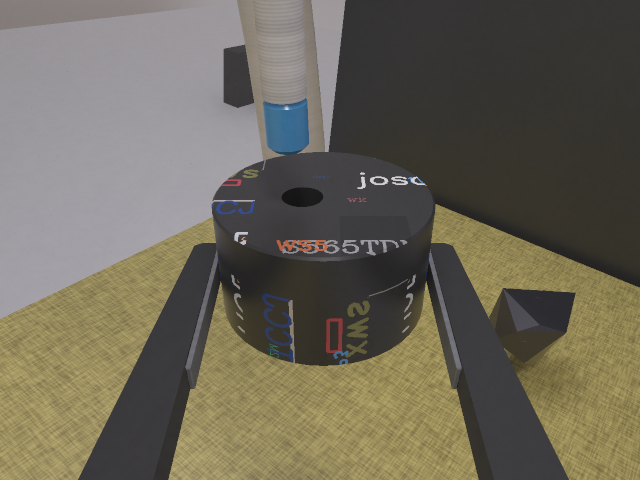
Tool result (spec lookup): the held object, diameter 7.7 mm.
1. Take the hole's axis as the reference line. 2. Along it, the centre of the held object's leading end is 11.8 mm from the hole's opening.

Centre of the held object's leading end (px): (288, 147)
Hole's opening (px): (302, 196)
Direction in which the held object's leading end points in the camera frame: [0.03, 0.81, 0.58]
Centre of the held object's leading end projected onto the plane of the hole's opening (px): (290, 204)
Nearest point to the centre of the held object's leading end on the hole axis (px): (301, 140)
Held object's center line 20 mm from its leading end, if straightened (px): (283, 32)
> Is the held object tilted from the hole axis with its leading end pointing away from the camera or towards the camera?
Away
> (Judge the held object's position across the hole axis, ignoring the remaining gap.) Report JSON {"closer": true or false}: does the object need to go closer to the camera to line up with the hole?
{"closer": false}
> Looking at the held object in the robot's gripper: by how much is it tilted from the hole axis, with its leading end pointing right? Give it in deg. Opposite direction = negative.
2
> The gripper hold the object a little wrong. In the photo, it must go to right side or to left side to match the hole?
Right side
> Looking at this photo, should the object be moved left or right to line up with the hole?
It should be moved right.
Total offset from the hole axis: 0.40 cm
